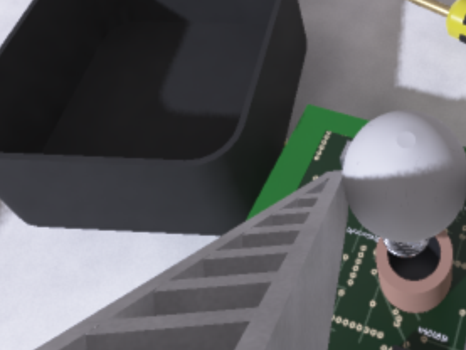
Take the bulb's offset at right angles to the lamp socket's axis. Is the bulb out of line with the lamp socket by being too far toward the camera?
No
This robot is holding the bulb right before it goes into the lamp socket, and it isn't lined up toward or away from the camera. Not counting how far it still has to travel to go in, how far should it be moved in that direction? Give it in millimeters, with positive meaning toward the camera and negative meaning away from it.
+1.6 mm
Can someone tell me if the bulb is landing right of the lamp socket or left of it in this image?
It's landing left of it.
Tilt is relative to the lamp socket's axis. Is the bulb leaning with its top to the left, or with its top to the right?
Top to the right
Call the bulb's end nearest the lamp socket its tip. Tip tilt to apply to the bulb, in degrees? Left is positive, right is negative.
-2°
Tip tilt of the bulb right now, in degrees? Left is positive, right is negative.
+2°
